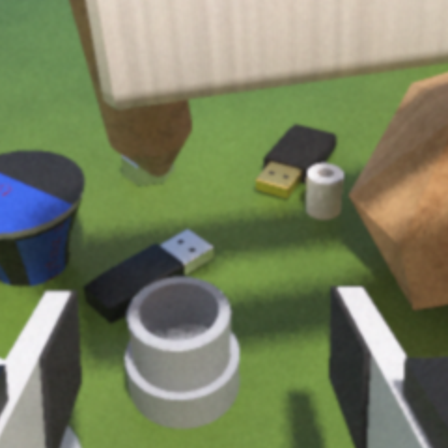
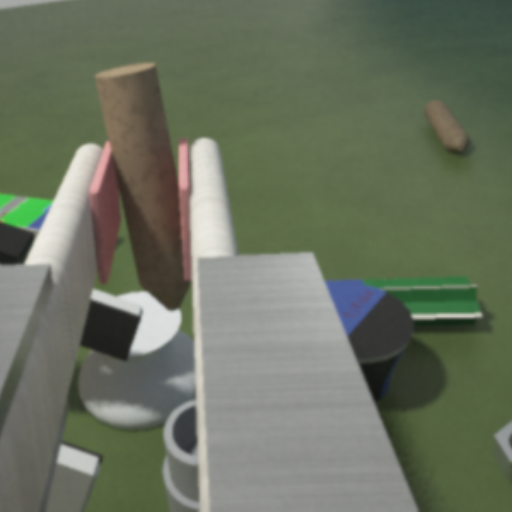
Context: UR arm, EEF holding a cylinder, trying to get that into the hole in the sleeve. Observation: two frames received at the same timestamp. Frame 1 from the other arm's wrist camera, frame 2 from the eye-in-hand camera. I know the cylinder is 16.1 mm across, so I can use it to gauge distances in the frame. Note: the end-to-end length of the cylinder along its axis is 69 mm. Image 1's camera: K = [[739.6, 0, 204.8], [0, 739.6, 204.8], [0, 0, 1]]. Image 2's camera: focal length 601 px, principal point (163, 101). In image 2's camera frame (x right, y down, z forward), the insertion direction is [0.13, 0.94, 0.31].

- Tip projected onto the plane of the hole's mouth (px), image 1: (172, 322)
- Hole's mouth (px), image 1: (178, 310)
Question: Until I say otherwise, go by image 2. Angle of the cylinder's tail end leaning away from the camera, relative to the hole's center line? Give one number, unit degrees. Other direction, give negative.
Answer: 7
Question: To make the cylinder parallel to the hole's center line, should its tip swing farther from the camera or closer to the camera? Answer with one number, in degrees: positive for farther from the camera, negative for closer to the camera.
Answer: 7
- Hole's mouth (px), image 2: (203, 428)
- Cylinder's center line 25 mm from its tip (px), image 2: (156, 225)
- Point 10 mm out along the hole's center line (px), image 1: (176, 279)
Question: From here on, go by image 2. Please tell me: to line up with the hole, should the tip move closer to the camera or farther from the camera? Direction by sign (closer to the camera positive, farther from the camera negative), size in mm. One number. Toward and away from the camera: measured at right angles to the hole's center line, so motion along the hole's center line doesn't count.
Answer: 2
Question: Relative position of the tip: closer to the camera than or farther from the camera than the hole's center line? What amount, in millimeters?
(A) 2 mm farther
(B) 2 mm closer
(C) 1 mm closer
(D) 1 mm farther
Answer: A
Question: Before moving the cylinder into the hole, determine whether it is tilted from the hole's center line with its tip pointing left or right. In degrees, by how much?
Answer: 3° right
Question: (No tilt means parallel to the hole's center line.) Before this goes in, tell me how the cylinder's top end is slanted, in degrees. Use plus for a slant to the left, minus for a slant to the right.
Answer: +3°
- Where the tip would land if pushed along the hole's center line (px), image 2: (190, 424)
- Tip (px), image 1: (159, 170)
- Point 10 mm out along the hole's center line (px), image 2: (199, 402)
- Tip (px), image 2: (173, 307)
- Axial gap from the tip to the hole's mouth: 43 mm
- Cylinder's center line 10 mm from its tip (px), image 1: (149, 129)
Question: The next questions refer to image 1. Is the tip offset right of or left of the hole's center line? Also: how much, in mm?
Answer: 2 mm left
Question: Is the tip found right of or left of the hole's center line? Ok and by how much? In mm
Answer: 2 mm left
